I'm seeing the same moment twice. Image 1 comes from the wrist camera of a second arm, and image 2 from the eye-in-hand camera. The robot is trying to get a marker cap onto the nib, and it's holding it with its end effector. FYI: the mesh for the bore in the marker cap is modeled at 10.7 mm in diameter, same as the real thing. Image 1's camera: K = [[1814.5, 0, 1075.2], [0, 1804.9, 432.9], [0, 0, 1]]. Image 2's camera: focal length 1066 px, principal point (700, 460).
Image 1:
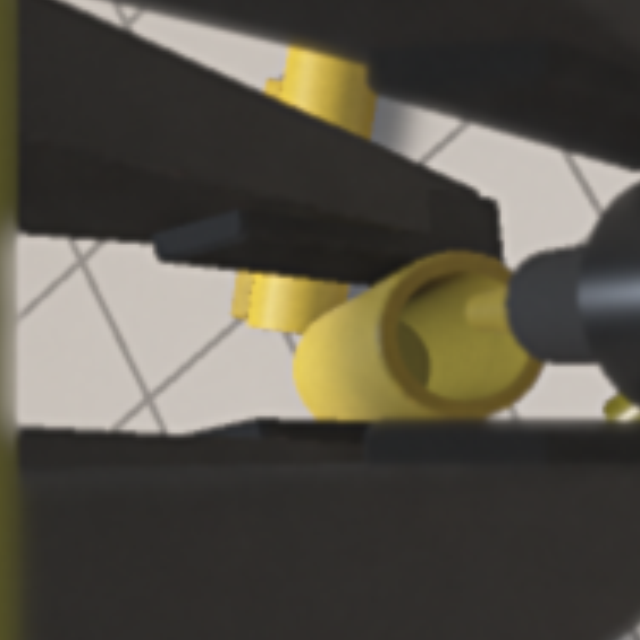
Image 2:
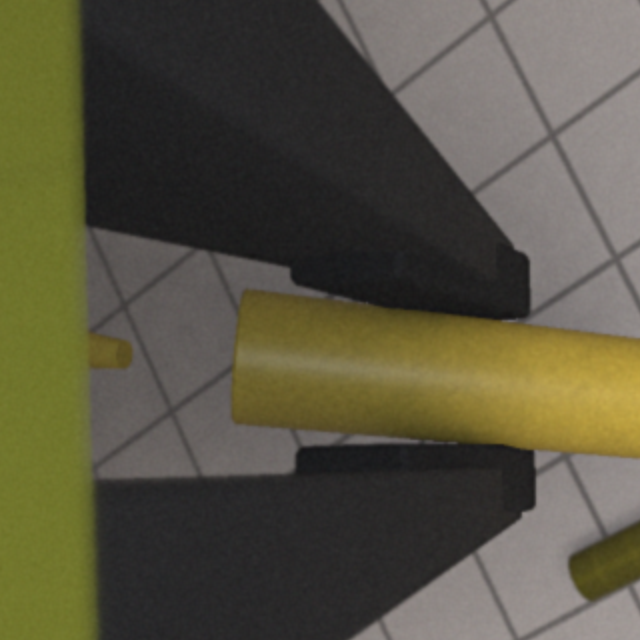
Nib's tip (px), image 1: (481, 312)
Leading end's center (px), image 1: (465, 335)
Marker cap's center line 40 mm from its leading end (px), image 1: (379, 365)
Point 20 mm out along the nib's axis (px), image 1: (342, 322)
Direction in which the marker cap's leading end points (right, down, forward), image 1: [0.51, -0.03, -0.86]
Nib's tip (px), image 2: (124, 354)
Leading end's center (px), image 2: (238, 356)
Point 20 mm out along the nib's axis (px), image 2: (325, 379)
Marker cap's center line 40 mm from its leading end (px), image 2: (615, 396)
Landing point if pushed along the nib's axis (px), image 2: (150, 345)
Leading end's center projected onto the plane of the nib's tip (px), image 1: (531, 332)
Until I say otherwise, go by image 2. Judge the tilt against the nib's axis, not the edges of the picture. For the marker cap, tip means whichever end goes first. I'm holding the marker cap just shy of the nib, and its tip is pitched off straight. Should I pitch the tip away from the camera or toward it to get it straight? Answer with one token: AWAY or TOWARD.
AWAY
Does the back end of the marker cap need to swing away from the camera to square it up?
No
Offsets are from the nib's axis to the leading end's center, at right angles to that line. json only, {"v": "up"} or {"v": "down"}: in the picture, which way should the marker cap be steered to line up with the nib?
{"v": "down"}
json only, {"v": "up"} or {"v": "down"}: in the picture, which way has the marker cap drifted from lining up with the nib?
{"v": "up"}
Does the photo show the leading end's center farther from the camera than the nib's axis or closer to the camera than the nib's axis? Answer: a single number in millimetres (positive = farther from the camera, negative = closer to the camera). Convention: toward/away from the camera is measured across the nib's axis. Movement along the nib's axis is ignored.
4.5
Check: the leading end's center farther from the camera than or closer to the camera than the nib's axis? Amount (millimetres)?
Farther, 4.5 mm
